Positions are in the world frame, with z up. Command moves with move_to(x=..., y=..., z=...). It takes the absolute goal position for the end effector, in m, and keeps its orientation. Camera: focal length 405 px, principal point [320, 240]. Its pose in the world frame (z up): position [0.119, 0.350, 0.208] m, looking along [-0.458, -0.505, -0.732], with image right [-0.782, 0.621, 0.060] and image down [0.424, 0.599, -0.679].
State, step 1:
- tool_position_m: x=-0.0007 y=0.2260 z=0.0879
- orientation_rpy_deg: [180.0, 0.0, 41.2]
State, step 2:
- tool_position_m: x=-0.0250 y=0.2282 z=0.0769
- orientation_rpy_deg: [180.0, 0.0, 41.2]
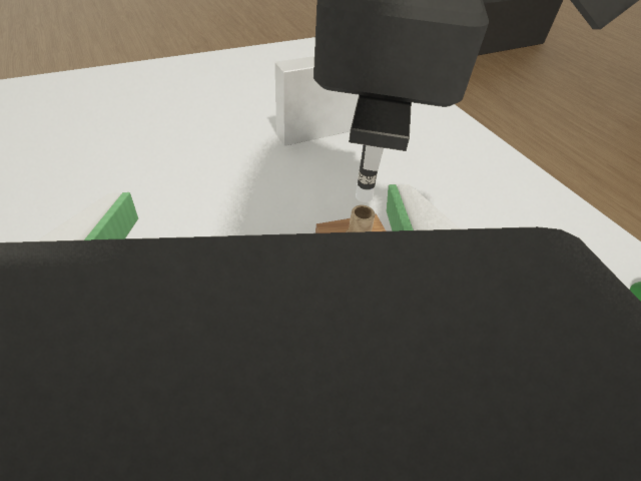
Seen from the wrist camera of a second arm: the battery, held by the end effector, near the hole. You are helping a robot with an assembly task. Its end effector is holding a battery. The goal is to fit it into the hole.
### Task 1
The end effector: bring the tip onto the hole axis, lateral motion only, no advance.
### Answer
move_to(x=-0.0258, y=0.2292, z=0.0769)

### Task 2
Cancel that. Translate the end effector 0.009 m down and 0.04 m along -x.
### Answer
move_to(x=-0.0650, y=0.2282, z=0.0679)

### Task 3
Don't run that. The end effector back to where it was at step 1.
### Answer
move_to(x=-0.0007, y=0.2260, z=0.0879)
